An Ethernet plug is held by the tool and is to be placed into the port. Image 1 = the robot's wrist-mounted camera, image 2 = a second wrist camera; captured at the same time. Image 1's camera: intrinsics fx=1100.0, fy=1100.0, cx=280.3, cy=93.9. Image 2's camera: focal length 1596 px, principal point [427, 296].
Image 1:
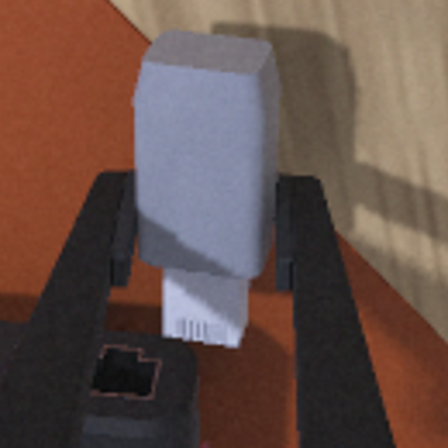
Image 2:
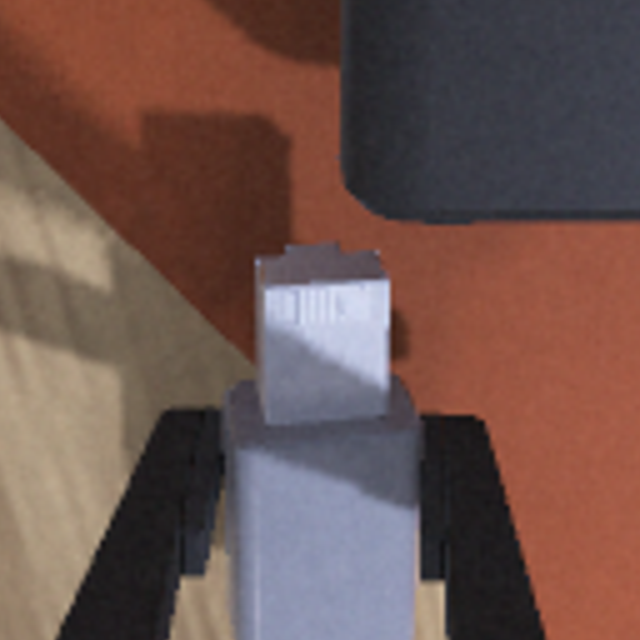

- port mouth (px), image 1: [115, 376]
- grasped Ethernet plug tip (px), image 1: [206, 328]
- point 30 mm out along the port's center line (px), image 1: [105, 226]
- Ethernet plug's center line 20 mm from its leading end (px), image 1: [207, 220]
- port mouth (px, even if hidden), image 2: [478, 192]
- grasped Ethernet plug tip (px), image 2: [322, 267]
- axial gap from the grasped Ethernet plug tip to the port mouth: 8.5 mm
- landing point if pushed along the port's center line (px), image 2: [323, 181]
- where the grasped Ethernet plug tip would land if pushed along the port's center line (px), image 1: [206, 367]
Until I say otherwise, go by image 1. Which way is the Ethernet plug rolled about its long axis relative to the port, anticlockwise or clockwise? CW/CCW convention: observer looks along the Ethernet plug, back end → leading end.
clockwise
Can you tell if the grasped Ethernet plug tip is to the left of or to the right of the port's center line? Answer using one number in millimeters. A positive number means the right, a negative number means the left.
14.3
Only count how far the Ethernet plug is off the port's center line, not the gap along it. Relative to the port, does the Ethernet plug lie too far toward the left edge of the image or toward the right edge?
It lies too far toward the right edge.
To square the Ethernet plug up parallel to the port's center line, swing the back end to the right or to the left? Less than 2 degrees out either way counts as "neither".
neither
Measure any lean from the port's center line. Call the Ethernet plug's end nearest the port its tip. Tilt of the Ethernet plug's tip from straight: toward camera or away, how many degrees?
Toward, 4.9°
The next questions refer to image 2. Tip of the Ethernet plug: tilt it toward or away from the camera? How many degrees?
Away, 5.0°
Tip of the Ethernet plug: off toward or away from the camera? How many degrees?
Toward, 5.0°
